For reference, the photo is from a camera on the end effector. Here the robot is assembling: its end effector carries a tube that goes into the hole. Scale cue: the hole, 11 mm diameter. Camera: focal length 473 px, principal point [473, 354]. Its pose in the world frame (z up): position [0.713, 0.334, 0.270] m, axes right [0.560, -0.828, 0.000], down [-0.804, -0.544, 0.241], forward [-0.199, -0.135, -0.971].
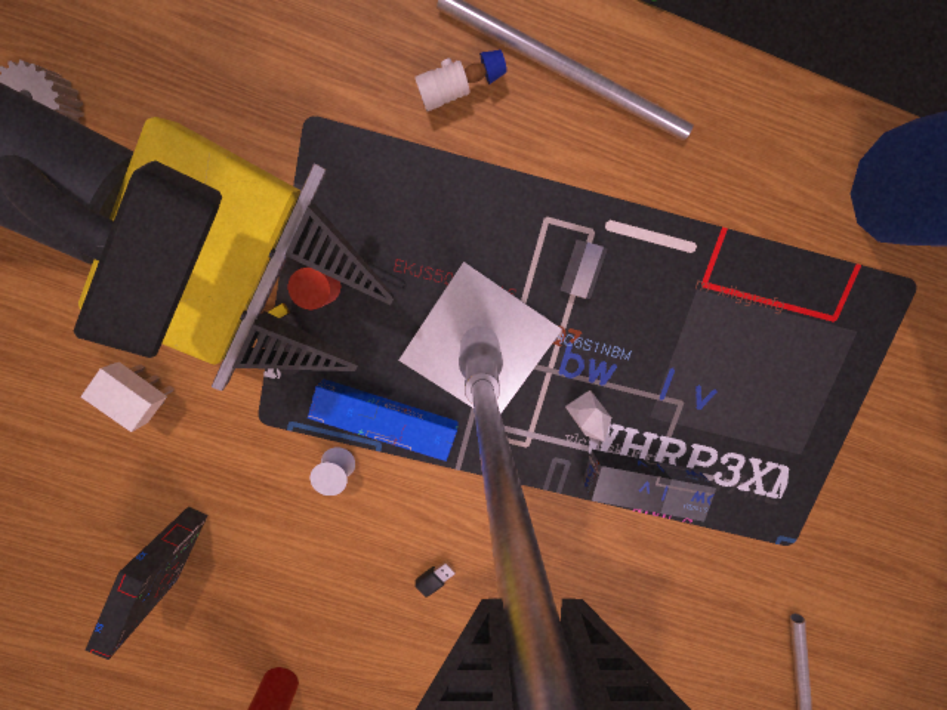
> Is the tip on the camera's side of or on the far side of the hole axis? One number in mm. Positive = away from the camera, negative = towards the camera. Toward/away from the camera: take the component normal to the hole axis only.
0

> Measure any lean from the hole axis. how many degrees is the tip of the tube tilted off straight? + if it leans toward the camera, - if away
-2°

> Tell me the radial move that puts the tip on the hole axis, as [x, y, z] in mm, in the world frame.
[-0.3, -0.2, 0.0]

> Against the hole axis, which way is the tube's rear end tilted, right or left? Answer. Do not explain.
right

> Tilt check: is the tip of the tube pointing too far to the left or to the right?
left

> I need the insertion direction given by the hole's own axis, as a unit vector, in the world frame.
[0.00, 0.00, -1.00]

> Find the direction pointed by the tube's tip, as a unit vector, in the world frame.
[-0.05, 0.02, -1.00]

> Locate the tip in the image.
[482, 390]

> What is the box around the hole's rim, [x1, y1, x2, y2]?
[471, 379, 493, 400]

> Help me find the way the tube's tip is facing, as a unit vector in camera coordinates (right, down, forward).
[-0.04, -0.21, 0.98]

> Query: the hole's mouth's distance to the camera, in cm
22.8 cm

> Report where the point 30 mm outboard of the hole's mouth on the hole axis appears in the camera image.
[483, 412]

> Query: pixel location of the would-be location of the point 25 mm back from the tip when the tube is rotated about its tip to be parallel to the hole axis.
[483, 408]

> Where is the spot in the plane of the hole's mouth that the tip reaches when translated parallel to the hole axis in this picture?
[482, 389]
